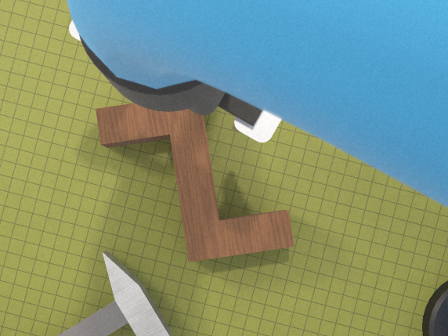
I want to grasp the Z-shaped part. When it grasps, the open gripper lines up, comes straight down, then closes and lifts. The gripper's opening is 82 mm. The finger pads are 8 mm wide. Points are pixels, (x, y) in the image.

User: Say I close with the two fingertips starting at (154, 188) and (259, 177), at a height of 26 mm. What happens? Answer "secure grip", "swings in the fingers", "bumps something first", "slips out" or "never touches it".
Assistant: secure grip
